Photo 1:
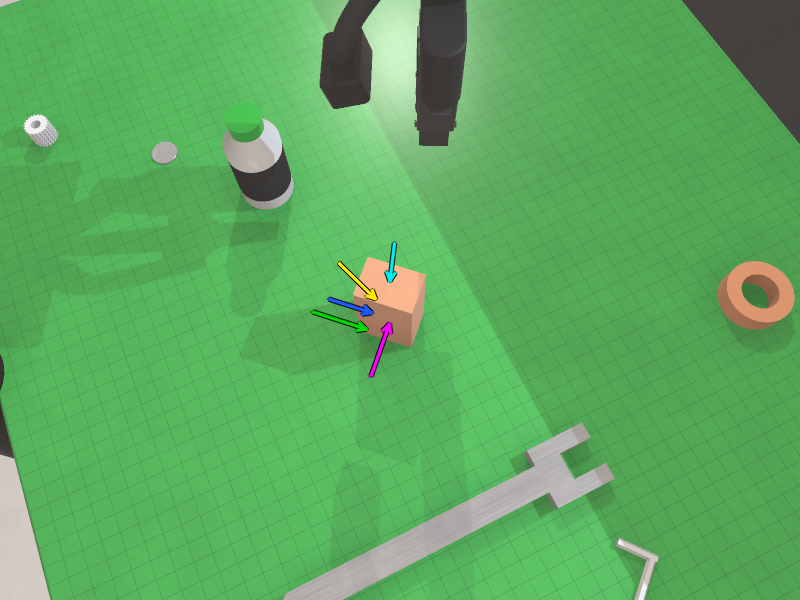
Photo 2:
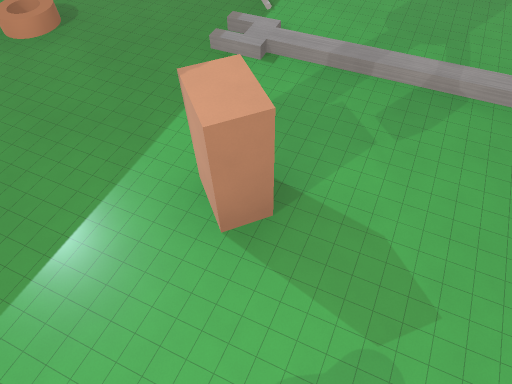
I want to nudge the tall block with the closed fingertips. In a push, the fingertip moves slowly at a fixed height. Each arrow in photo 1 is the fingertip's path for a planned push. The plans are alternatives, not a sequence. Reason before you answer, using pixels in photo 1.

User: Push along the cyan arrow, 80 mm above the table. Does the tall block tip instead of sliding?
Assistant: Center of mass: (390, 304)
Path: (394, 243) to (389, 280)
The push is 80 mm up, and the edge of the base is 18 mm past the center of mass.
Tipping takes table friction over about 0.2, and most tables have more.
Answer: Yes.

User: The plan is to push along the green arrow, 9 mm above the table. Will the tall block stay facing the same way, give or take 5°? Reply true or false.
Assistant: Center of mass: (390, 304)
Path: (313, 312) to (366, 329)
Looking along the push, its line passes 16 mm right of the center of mass.
Pushing on the right turns it counterclockwise.
Answer: false
